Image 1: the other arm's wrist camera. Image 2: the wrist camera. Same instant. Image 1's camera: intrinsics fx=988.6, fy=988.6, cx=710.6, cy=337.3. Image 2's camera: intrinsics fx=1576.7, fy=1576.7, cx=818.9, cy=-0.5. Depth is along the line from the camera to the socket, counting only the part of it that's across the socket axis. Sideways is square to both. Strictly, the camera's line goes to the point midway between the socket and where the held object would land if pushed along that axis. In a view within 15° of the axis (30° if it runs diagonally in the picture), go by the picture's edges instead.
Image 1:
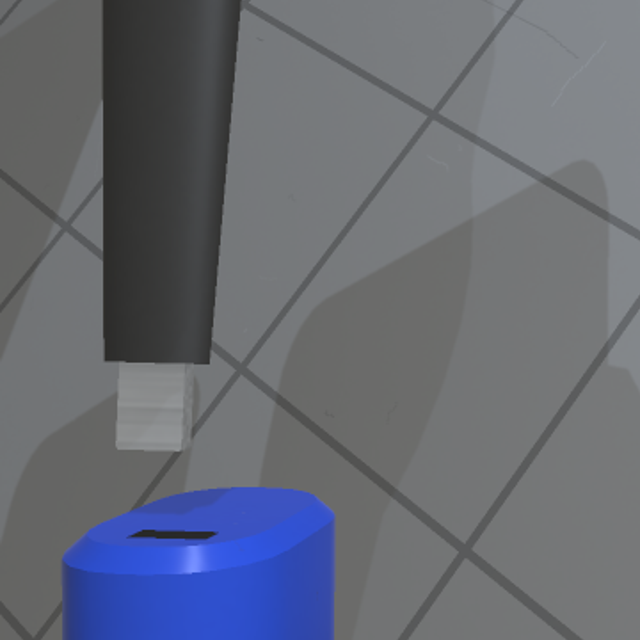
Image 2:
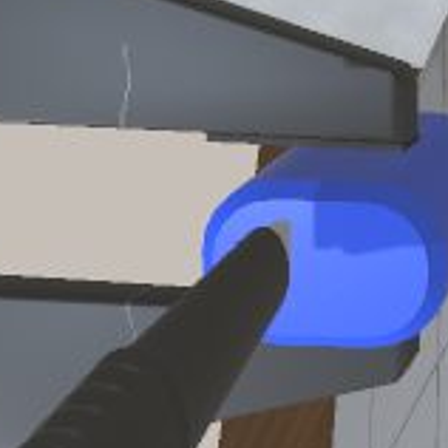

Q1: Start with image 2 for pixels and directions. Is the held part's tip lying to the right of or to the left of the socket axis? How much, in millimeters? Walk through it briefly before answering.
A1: Tip at (282, 247), socket at (249, 271)
Gap along the axis ≈ 5.4 mm
Pushed straight in, it lands at (301, 229)
Its miss has a component of 54.7 px to the right
Scale that way ≈ 10.93 px/mm
Offset = 54.7 / 10.93 = 5.0 mm
=> Right, 5.0 mm
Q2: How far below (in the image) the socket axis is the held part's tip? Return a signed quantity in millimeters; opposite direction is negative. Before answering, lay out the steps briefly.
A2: Tip at (282, 247), socket at (249, 271)
Gap along the axis ≈ 5.4 mm
Pushed straight in, it lands at (301, 229)
Its miss has a component of 42.1 px toward the top of the picture
Scale that way ≈ 10.52 px/mm
Offset = 42.1 / 10.52 = 4.0 mm
=> -4.0
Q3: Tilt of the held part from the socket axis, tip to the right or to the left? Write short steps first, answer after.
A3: Tip at (282, 247)
30 mm back along its center line: (180, 377)
If it were straight, that would be at (143, 378)
The difference has a component of 36.5 px to the right
At about 14.45 px/mm, that's 36.5 / 14.45 = 2.5 mm
Its tail end leans asin(2.5 / 30) = 5° that way, so its tip points to the left
=> Left
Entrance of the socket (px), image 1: (174, 534)
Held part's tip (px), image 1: (153, 449)
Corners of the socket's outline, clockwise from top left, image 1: (126, 537), (142, 529), (220, 532), (206, 539)
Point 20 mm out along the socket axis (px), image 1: (174, 264)
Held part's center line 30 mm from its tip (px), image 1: (169, 71)
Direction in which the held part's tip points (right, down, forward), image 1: [-0.03, 1.00, -0.02]
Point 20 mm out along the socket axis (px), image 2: (162, 352)
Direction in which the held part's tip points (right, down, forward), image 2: [-0.10, -0.15, 0.98]
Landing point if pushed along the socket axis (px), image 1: (153, 517)
